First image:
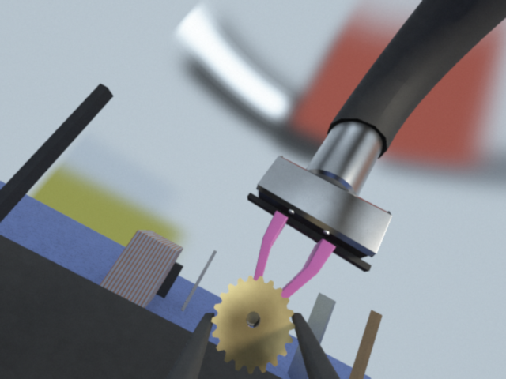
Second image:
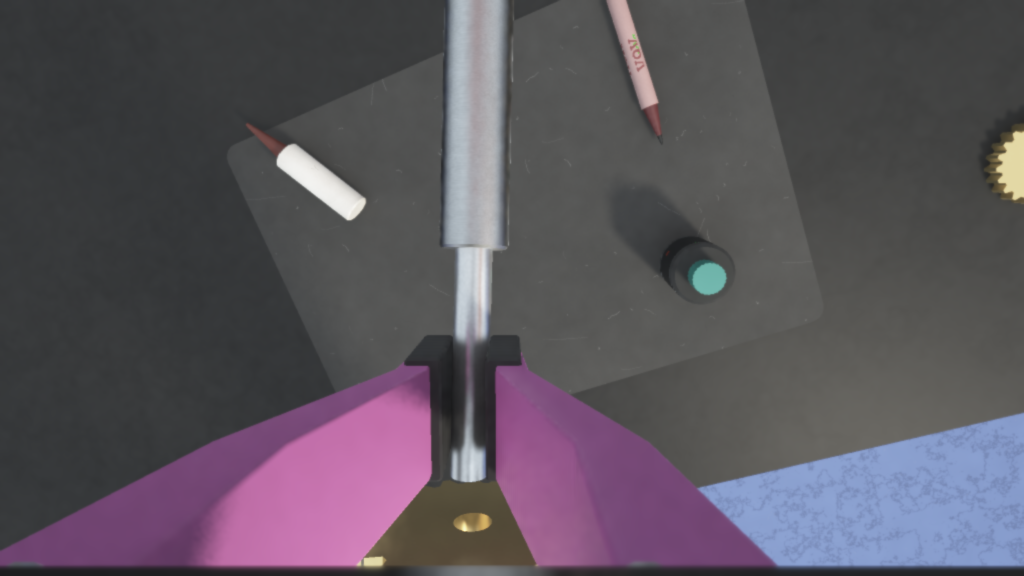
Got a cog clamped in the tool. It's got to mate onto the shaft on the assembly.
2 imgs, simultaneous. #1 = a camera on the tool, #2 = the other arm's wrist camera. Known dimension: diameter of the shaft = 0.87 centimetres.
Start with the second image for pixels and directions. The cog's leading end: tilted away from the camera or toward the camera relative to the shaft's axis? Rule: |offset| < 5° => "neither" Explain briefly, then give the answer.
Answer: Leading end at [472, 521]
10 mm back along its center line: [472, 563]
If it were straight, that would be at [471, 563]
The difference has a component of 0.4 px toward the camera
At about 2.44 px/mm, that's 0.4 / 2.44 = 0.2 mm
Its rear end leans asin(0.2 / 10) = 1° that way, so its leading end points away from the camera
=> neither
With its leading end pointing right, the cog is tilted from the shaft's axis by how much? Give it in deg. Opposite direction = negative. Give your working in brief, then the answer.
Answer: Leading end at [472, 521]
10 mm back along its center line: [472, 563]
If it were straight, that would be at [471, 563]
The difference has a component of 1.0 px right
At about 4.21 px/mm, that's 1.0 / 4.21 = 0.2 mm
Its rear end leans asin(0.2 / 10) = 1° that way, so its leading end points left
=> -1
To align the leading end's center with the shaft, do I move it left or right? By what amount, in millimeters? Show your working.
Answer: Leading end at [472, 521], shaft at [468, 474]
Gap along the axis ≈ 11.9 mm
Pushed straight on, it lands at [473, 472]
Its miss has a component of 5.1 px right
Scale that way ≈ 4.25 px/mm
Offset = 5.1 / 4.25 = 1.2 mm
=> 1.2 mm left
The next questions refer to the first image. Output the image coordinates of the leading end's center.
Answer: [253, 319]
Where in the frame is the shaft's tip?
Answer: [252, 316]
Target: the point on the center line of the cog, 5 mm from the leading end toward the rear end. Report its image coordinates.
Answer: [253, 319]
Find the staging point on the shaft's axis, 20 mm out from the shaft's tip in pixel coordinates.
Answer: [252, 316]
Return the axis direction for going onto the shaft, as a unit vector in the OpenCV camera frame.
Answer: [0.00, 0.51, 0.86]
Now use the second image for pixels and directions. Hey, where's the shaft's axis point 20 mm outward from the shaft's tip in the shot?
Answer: [466, 558]
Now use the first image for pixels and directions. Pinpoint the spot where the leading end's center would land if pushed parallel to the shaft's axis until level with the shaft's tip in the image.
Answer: [253, 319]
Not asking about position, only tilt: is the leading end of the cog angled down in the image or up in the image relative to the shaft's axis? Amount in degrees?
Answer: 0°
